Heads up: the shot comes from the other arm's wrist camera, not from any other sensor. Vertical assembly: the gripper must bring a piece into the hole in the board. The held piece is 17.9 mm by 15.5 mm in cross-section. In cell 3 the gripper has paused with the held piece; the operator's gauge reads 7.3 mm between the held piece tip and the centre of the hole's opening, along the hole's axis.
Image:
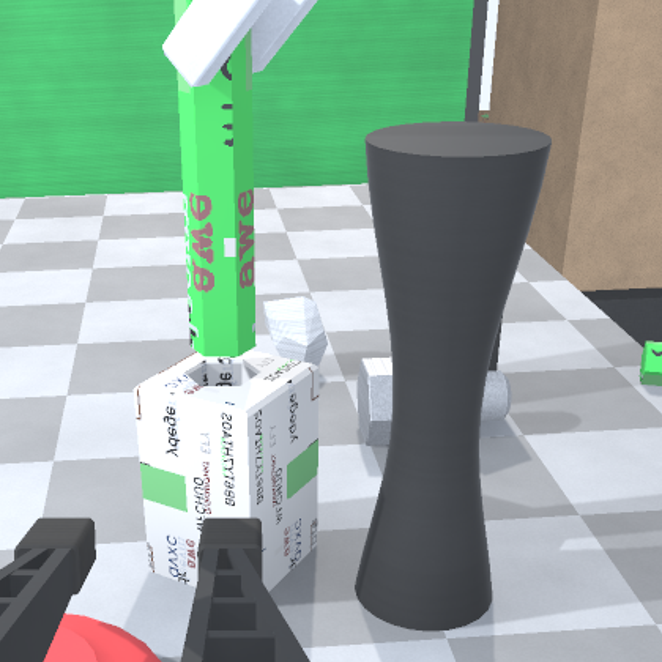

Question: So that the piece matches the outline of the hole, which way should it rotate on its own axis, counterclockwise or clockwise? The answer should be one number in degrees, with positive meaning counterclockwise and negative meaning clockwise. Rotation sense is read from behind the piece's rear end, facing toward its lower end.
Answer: 0
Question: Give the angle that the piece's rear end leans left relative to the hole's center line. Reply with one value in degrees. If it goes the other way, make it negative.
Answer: 0
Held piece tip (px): x=223, y=346
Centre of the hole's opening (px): x=222, y=372
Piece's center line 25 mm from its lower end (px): x=220, y=256
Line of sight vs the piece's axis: 69 degrees
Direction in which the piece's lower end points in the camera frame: [0.01, 0.87, 0.49]
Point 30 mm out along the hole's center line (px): x=218, y=266
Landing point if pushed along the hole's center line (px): x=224, y=371
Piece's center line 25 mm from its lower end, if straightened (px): x=219, y=256
